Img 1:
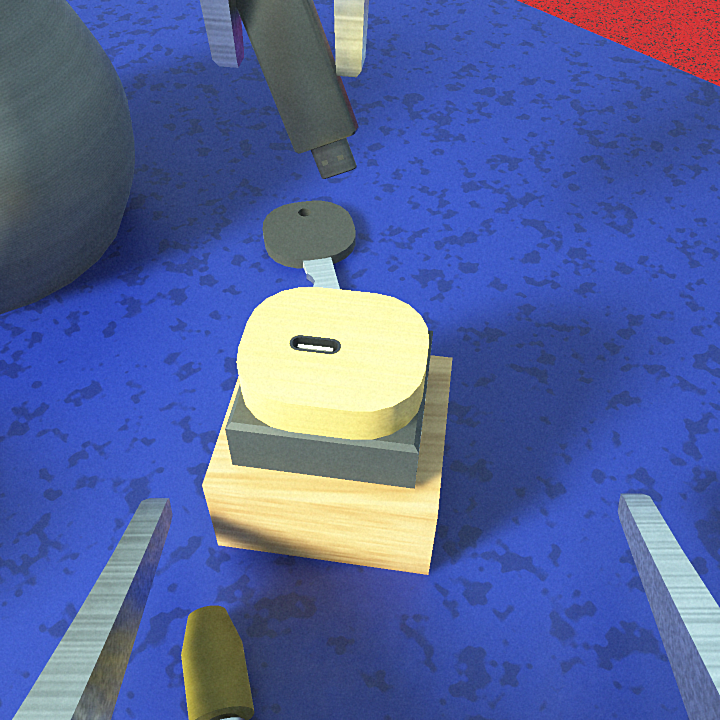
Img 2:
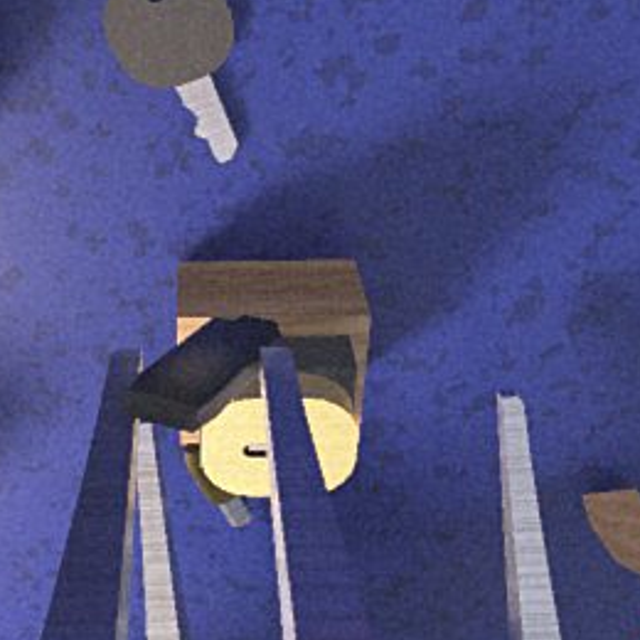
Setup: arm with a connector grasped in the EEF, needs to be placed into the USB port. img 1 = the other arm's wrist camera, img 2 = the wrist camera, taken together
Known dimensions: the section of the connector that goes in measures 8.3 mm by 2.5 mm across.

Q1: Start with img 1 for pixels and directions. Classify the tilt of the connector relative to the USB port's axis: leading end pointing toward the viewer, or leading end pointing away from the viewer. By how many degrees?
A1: 23° toward
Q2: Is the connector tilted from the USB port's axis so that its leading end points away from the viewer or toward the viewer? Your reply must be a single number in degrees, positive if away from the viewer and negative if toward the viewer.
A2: -23
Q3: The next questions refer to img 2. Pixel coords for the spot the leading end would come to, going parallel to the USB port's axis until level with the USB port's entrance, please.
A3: [256, 297]
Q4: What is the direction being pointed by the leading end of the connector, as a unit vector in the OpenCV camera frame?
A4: [0.44, -0.18, 0.88]
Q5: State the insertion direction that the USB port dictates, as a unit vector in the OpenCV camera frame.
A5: [0.03, -0.50, 0.87]
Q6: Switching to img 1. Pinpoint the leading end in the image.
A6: [339, 173]
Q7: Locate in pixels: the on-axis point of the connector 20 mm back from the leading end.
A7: [304, 81]
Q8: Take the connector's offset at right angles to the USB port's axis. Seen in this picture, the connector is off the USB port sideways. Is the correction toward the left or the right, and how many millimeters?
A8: Toward the left, 5.9 mm
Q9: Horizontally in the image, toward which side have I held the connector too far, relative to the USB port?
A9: The right.
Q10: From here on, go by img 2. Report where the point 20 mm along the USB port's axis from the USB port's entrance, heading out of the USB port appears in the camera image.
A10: [270, 522]
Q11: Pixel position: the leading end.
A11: [258, 323]
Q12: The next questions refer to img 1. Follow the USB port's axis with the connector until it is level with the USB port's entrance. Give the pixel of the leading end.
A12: [340, 205]
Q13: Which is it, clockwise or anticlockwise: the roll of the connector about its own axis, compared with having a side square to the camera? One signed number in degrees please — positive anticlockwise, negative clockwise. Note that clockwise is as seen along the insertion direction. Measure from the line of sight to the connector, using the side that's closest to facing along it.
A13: -18
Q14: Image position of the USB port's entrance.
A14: [315, 344]
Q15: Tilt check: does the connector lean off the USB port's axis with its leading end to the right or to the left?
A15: Right
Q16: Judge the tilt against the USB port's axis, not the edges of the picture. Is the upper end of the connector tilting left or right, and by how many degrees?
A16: Left, 20 degrees
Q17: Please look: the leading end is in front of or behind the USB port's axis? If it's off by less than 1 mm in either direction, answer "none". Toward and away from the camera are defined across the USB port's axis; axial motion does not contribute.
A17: Behind
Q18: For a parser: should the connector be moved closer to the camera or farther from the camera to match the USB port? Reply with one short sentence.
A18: It should be moved closer to the camera.
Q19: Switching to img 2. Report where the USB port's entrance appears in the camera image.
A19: [263, 450]
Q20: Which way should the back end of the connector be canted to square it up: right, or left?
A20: It should be canted right.
